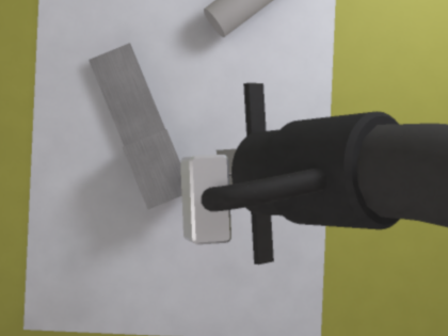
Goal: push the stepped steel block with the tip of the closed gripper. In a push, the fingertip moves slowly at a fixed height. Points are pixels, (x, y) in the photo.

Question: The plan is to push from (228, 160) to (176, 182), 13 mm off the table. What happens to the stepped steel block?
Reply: It slides, and turns clockwise by about 10° (seen from above).
